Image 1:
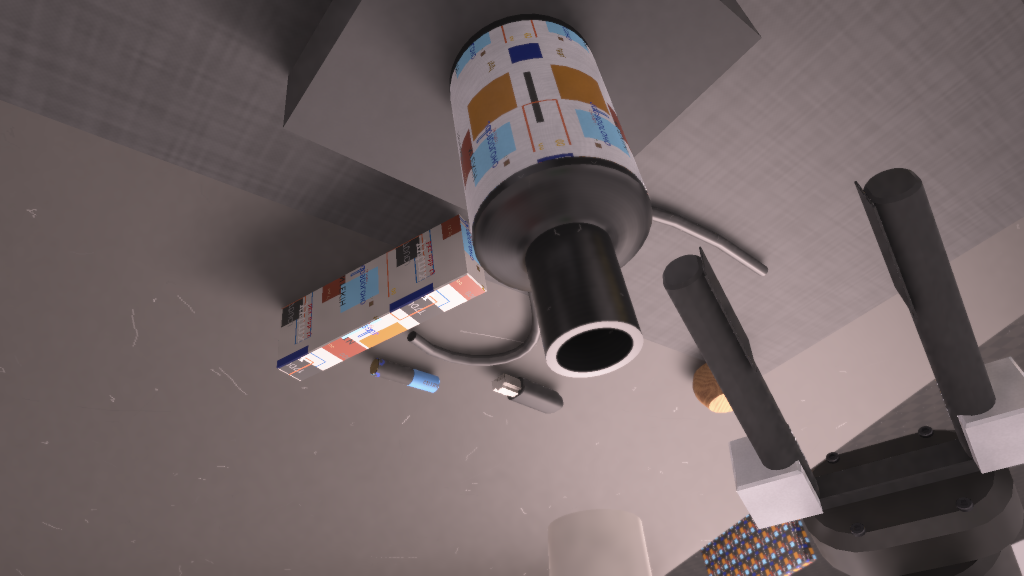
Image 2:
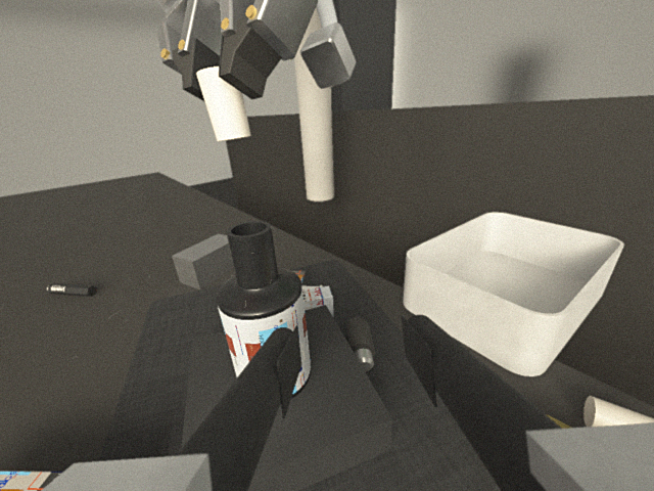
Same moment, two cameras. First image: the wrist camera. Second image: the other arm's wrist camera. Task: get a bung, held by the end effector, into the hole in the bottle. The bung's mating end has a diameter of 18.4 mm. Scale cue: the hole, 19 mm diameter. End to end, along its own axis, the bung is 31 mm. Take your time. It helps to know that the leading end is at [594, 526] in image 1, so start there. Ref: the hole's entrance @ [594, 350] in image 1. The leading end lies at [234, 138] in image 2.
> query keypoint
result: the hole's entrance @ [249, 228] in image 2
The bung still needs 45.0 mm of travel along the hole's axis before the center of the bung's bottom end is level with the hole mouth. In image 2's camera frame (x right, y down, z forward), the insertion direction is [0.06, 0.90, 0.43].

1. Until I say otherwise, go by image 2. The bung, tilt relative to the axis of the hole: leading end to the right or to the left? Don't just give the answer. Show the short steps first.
Leading end at [234, 138]
30 mm back along its center line: [217, 73]
If it were straight, that would be at [222, 72]
The difference has a component of 4.6 px to the left
At about 2.16 px/mm, that's 4.6 / 2.16 = 2.1 mm
Its tail end leans asin(2.1 / 30) = 4° that way, so its leading end points to the right
=> Right

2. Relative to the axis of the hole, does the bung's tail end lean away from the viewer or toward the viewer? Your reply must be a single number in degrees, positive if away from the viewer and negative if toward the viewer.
5

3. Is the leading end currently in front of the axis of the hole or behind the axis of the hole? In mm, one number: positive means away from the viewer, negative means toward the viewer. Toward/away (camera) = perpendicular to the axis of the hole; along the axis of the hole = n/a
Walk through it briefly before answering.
Image 2: leading end at [234, 138], hole at [249, 228]
Image 1: leading end at [594, 526], hole at [594, 350]
Let g be the gap along the axis, d the offset away from image 2's camera, and s the offset to the right in image 2
s ≈ 0.9 mm
In image 2 it looks 47.7 mm out along the axis: 0.94 g + 0.35 d = 47.7
In image 1 it looks 31.3 mm out along the axis: 0.85 g - 0.43 d - 0.31 s = 31.3
Solving: g = 45.0 mm, d = 15.5 mm
=> 15.5
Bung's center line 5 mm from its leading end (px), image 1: [597, 554]
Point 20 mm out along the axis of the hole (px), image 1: [614, 425]
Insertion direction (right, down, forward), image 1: [-0.15, -0.77, 0.62]
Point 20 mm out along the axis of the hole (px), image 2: [242, 192]
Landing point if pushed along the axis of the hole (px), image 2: [248, 219]
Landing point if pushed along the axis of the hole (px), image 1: [550, 330]
